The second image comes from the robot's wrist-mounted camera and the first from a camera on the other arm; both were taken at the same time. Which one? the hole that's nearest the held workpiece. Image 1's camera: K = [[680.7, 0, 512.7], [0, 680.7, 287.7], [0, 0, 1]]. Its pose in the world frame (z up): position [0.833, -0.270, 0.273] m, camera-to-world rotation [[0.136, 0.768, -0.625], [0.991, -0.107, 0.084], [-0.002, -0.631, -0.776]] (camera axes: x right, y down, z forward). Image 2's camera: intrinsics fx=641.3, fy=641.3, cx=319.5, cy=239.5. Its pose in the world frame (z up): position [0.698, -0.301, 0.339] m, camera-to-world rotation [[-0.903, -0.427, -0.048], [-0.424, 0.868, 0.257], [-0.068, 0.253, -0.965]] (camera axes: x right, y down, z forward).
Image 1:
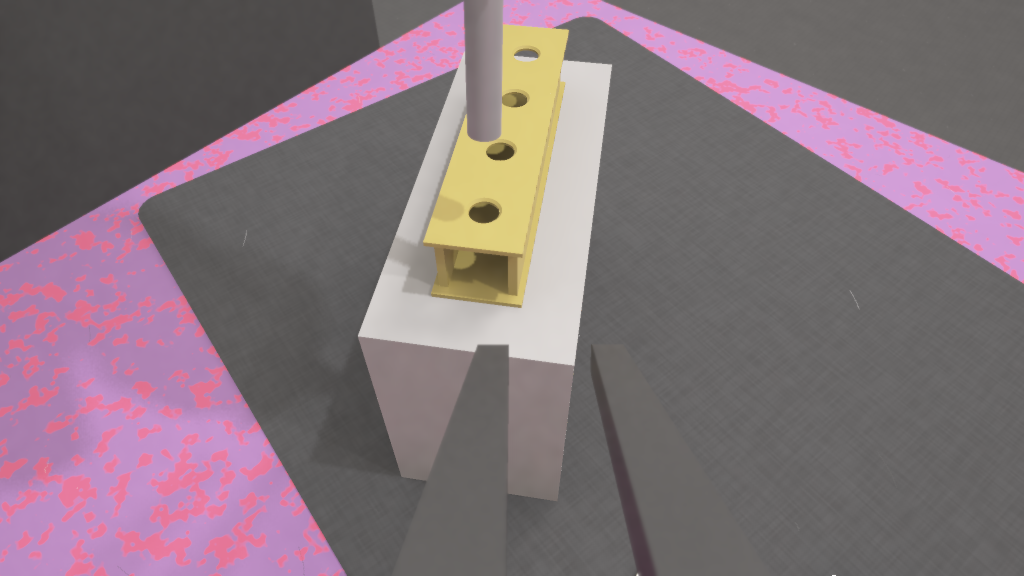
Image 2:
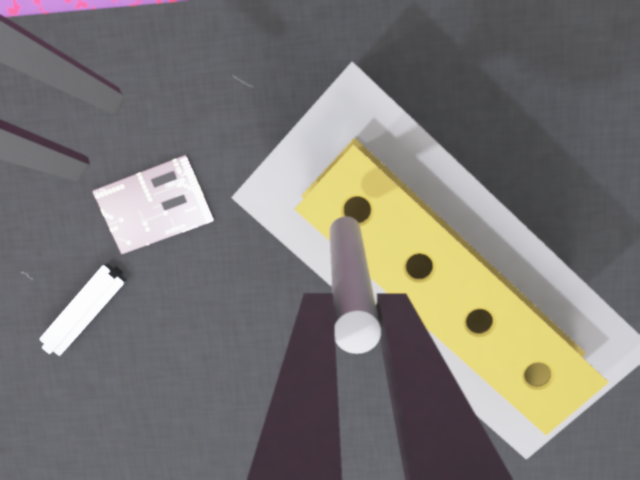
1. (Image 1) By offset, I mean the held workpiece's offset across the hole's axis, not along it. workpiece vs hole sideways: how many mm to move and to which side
1.2 mm, left
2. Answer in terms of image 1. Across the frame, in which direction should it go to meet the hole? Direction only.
left
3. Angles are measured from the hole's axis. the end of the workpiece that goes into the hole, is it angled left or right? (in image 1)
left
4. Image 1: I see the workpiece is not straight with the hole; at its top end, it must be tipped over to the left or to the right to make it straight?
It must be tipped to the left.
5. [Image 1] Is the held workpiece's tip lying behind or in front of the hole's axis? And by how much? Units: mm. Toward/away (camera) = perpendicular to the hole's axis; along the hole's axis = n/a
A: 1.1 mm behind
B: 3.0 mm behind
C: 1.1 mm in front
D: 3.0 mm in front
D
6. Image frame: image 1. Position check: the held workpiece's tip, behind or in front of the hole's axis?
In front
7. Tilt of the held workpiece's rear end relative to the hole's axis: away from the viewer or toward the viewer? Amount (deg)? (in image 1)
5° away
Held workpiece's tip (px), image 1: (484, 132)
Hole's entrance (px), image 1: (483, 210)
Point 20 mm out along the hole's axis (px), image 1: (481, 160)
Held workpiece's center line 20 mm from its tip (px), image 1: (483, 64)
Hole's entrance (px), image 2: (357, 210)
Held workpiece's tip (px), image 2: (345, 231)
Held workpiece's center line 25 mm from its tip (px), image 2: (348, 261)
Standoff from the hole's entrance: 32.5 mm
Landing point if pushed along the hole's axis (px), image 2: (348, 208)
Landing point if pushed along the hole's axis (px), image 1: (488, 216)
